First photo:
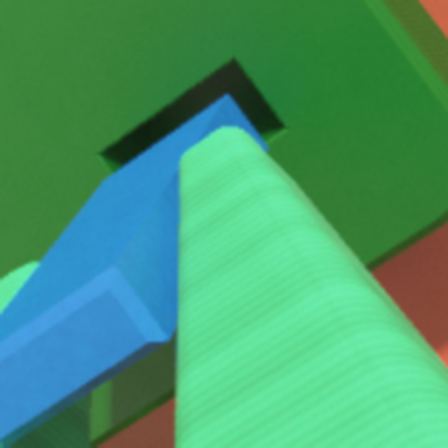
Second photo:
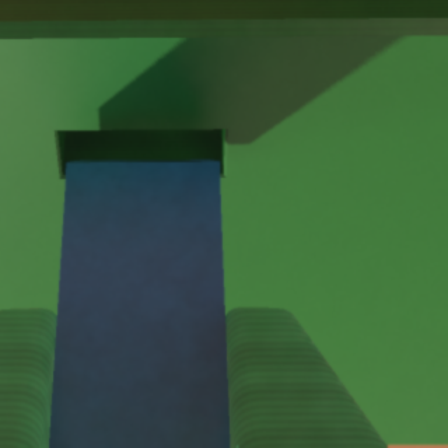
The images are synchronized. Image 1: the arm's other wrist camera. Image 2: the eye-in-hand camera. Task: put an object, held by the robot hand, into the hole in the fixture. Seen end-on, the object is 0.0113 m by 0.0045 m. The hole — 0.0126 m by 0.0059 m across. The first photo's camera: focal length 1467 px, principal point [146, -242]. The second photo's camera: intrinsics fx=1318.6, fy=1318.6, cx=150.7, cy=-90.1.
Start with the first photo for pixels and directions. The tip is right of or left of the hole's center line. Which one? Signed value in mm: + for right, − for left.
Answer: 0
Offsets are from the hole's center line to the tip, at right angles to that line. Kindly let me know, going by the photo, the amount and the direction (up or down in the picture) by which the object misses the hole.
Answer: Down, 1 mm
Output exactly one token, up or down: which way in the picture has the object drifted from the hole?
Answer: down
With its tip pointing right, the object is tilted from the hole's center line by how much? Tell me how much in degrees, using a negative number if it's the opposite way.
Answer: 0
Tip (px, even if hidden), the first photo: [187, 161]
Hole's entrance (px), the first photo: [190, 142]
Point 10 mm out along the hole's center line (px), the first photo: [155, 194]
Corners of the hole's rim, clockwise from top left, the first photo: [98, 155], [234, 60], [285, 129], [147, 223]
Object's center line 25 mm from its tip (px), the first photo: [80, 323]
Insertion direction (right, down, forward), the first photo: [0.25, -0.08, 0.96]
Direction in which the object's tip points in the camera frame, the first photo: [0.25, -0.08, 0.96]
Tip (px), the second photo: [143, 172]
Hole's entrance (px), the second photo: [142, 154]
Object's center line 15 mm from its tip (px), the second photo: [141, 360]
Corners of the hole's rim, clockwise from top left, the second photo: [57, 131], [225, 130], [223, 176], [62, 177]
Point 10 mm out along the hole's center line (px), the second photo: [140, 271]
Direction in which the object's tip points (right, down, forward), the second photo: [0.01, -0.69, 0.72]
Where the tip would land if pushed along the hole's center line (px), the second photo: [144, 149]
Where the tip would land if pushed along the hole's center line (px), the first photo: [194, 151]
